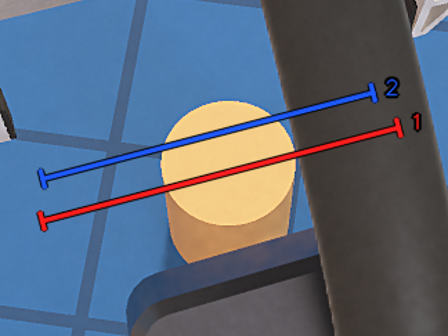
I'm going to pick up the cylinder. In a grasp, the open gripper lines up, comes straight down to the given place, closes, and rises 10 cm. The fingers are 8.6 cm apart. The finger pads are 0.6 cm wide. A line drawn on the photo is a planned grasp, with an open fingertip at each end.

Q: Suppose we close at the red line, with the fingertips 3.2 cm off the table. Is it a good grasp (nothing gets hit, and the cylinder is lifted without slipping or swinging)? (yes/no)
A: yes
